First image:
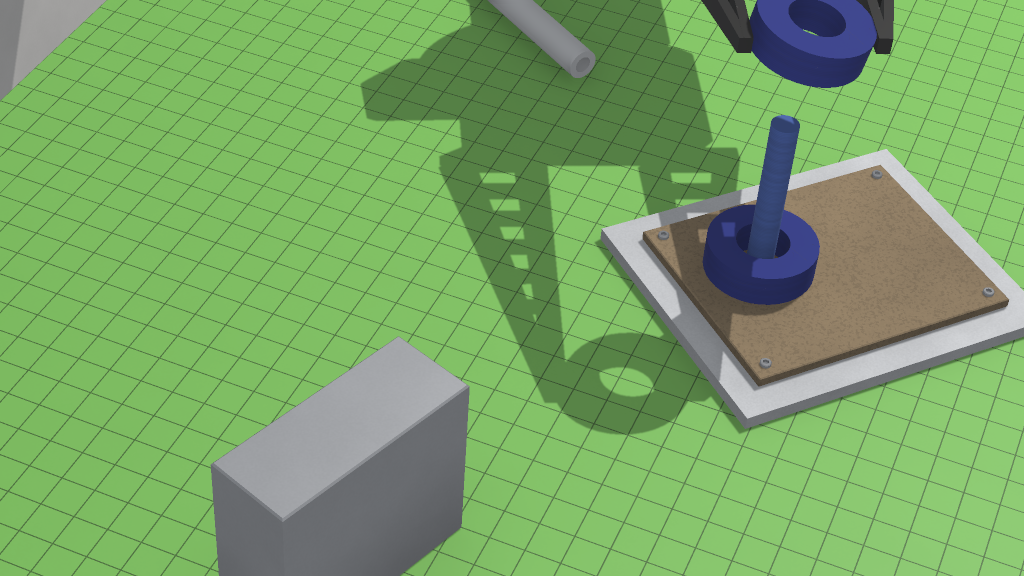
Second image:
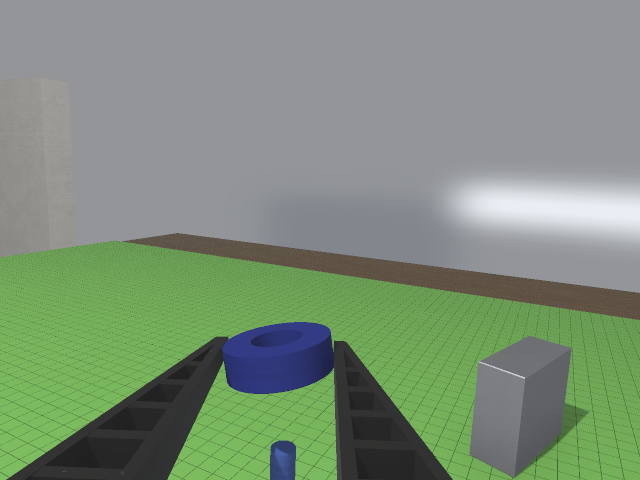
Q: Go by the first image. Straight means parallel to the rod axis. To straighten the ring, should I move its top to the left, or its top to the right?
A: Top to the left
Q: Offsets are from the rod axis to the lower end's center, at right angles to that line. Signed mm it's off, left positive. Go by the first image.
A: -1.4 mm
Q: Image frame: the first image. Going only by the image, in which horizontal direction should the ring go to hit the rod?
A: Leftward
